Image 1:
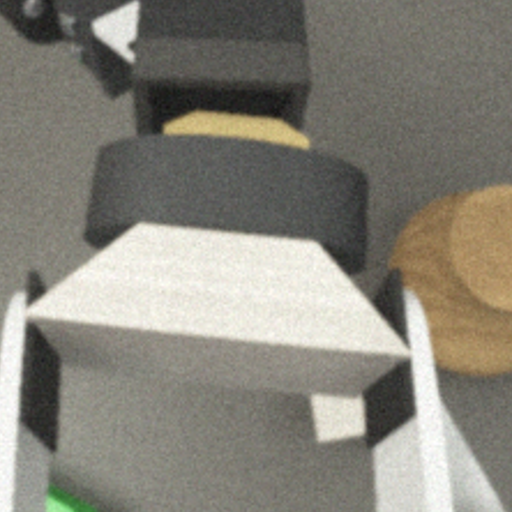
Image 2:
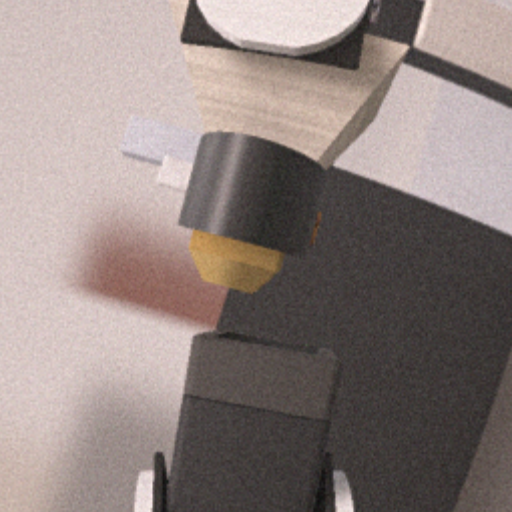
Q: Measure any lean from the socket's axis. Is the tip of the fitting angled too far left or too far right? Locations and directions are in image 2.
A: Too far left
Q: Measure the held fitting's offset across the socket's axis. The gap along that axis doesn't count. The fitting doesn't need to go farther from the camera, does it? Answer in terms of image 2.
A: No, it doesn't.
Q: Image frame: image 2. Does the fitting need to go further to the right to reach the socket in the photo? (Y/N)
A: Y
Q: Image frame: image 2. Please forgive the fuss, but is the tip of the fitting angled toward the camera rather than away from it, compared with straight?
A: No
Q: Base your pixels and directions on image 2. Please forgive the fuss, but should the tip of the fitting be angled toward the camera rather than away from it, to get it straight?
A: Yes
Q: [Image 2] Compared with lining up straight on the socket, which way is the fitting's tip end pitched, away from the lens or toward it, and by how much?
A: Away from the lens, 5°
